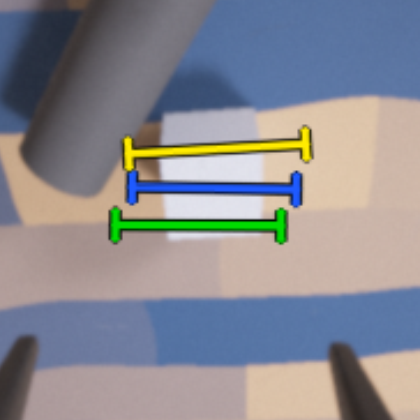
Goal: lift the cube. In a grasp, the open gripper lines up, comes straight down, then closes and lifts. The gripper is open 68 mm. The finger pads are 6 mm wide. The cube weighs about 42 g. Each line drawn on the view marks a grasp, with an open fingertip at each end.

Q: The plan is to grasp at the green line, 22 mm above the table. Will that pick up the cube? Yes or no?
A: No
